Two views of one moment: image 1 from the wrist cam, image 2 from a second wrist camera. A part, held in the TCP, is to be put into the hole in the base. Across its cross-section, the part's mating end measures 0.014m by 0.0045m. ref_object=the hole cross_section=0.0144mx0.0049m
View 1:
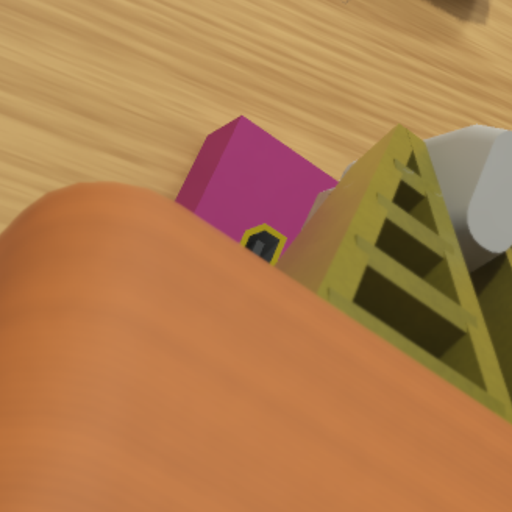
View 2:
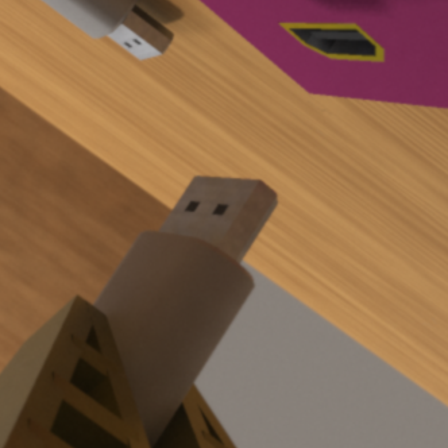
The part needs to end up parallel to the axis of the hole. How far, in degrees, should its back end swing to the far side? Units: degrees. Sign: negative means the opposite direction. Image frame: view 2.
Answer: 6

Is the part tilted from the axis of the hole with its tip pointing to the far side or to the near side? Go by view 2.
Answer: Far side
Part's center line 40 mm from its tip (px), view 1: [504, 190]
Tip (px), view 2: [240, 188]
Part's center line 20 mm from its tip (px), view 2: [143, 339]
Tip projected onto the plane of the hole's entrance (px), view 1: [247, 259]
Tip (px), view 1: [315, 232]
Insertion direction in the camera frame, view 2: [0.56, -0.82, 0.07]
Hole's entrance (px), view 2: [336, 41]
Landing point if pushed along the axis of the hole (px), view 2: [335, 47]
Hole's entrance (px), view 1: [249, 272]
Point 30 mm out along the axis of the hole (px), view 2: [184, 266]

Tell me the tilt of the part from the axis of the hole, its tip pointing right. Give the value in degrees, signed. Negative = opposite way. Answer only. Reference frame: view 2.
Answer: -1

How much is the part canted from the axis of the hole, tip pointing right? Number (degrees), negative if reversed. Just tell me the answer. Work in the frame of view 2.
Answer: -1
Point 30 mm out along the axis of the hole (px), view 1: [363, 228]

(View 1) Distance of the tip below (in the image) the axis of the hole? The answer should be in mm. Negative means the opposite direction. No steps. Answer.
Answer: -1.8

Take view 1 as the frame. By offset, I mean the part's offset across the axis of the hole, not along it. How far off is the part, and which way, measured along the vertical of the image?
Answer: 1.8 mm toward the top
